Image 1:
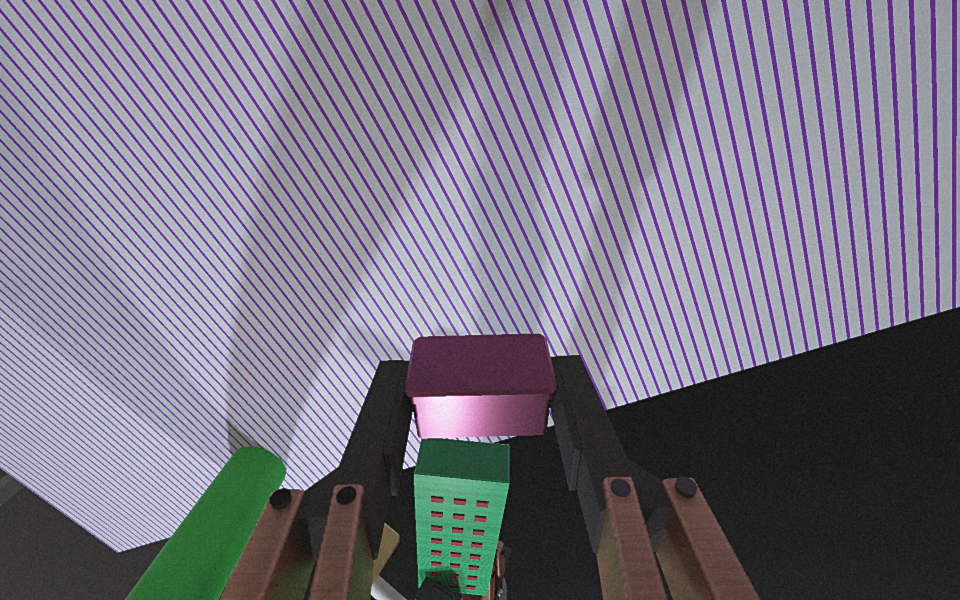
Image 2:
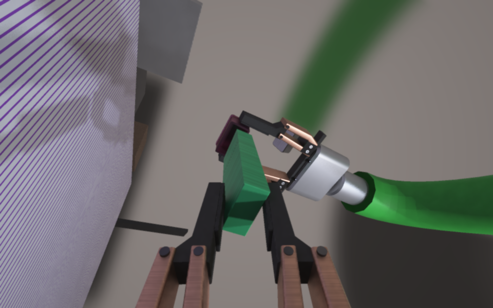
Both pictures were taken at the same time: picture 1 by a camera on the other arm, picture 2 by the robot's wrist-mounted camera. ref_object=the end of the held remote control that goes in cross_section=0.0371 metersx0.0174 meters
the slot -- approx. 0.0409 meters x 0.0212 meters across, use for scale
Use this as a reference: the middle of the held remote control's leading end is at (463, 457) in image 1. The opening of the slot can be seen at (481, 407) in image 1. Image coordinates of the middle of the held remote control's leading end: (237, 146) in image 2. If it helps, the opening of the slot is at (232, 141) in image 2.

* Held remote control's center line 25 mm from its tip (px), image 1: (461, 491)
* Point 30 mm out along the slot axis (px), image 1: (482, 454)
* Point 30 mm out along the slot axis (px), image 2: (231, 152)
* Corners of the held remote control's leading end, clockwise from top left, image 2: (237, 129), (250, 135), (237, 162), (224, 158)
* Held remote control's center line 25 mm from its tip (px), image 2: (238, 155)
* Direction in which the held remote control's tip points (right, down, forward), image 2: [-0.08, -0.39, 0.92]
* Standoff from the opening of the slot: 26.7 mm
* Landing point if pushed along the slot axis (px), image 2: (237, 137)
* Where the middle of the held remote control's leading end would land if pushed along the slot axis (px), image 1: (460, 415)

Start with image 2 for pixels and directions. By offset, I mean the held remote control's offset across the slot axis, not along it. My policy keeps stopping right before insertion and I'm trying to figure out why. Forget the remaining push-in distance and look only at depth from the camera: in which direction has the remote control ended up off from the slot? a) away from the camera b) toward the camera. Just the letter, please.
b

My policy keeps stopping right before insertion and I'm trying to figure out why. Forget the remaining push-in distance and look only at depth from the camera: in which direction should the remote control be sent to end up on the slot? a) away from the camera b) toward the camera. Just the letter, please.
a

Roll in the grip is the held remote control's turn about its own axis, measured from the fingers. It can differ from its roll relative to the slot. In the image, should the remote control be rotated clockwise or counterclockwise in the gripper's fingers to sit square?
counterclockwise

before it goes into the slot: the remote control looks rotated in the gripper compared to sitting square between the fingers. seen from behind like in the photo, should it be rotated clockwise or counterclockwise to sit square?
counterclockwise

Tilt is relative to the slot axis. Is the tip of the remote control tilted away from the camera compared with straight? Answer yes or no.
yes

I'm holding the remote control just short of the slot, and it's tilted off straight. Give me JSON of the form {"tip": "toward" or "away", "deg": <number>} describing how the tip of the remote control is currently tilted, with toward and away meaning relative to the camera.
{"tip": "away", "deg": 4.4}

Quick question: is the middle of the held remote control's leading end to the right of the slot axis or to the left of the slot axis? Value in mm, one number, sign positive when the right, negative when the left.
+6.4

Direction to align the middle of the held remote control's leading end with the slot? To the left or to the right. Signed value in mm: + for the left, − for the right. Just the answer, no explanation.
+6.4

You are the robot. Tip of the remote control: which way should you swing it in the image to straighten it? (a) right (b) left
a

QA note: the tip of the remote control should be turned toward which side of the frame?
Right

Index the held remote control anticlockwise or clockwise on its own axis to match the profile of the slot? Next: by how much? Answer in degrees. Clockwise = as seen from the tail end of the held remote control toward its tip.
4.7° clockwise

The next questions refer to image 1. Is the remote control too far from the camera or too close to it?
Too close to the camera, by 3.1 mm.

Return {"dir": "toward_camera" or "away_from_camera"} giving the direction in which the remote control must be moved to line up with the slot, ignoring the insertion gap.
{"dir": "away_from_camera"}

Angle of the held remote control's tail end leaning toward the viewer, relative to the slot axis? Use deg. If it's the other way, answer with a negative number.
+0.2
